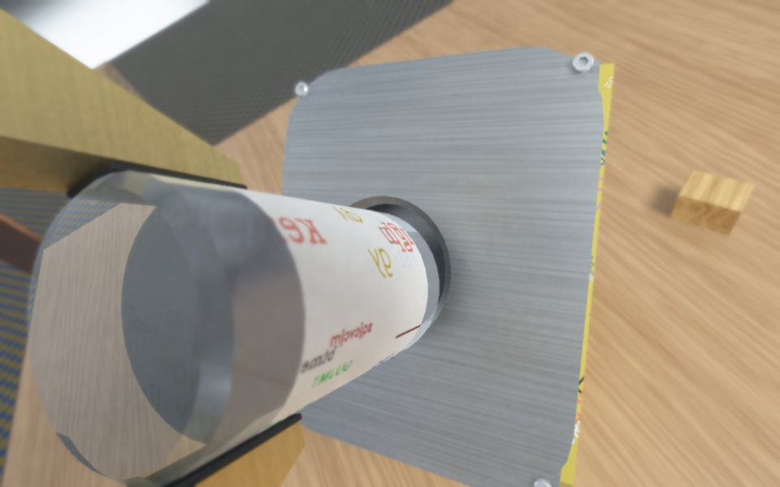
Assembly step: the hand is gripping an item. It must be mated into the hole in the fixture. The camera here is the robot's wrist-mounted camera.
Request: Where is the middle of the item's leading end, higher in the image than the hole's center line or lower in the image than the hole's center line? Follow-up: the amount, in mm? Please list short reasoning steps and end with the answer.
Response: Leading end at (374, 283), hole at (378, 270)
Gap along the axis ≈ 10.3 mm
Pushed straight in, it lands at (391, 280)
Its miss has a component of 11.6 px toward the bottom of the picture
Scale that way ≈ 3.58 px/mm
Offset = 11.6 / 3.58 = 3.2 mm
So: lower, 3.2 mm
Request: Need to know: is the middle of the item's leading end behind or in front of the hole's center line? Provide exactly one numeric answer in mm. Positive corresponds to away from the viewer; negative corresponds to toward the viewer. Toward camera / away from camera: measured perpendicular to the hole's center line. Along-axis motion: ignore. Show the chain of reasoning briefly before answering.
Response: Leading end at (374, 283), hole at (378, 270)
Gap along the axis ≈ 10.3 mm
Pushed straight in, it lands at (391, 280)
Its miss has a component of 11.3 px toward the viewer
Scale that way ≈ 3.2 px/mm
Offset = 11.3 / 3.2 = 3.5 mm
So: -3.5
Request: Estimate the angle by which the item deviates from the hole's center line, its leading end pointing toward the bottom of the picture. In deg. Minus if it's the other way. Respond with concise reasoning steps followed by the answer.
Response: Leading end at (374, 283)
50 mm back along its center line: (212, 311)
If it were straight, that would be at (212, 311)
The difference has a component of 0.1 px toward the top of the picture
At about 6.96 px/mm, that's 0.1 / 6.96 = 0.0 mm
Its tail end leans asin(0.0 / 50) = 0° that way
So: 0
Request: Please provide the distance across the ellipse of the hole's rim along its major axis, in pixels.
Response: 135 px
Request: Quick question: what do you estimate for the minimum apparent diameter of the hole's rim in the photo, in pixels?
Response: 120 px
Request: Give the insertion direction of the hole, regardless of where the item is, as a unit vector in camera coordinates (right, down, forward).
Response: [0.43, 0.01, 0.90]
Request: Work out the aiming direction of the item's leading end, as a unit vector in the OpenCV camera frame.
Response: [0.43, 0.01, 0.90]
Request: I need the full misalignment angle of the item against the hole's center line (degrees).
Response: 0°
